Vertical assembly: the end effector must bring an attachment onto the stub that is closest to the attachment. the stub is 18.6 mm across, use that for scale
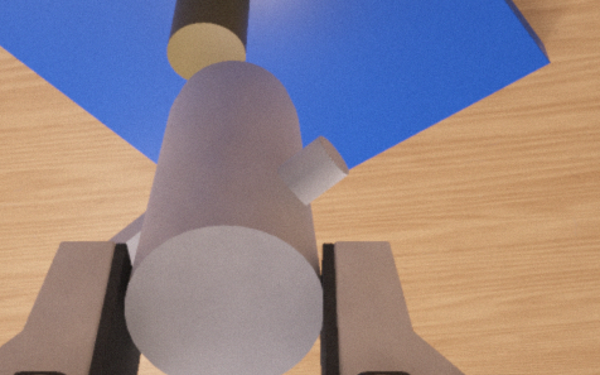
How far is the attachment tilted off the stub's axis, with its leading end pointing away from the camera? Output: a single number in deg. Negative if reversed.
20
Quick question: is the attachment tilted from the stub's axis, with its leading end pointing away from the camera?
yes
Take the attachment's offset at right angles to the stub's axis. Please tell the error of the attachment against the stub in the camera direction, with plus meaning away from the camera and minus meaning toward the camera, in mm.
+7.6 mm
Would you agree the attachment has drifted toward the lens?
No
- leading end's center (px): (234, 116)
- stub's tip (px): (206, 55)
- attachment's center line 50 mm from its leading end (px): (229, 227)
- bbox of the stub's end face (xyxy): [167, 23, 245, 85]
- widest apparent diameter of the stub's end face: 79 px
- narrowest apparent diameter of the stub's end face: 62 px
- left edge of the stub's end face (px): (166, 50)
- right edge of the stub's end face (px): (245, 59)
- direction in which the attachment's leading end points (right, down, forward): [-0.05, -0.42, 0.91]
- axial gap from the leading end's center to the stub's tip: 11.7 mm
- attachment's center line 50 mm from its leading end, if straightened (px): (219, 297)
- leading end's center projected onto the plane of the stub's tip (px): (236, 83)
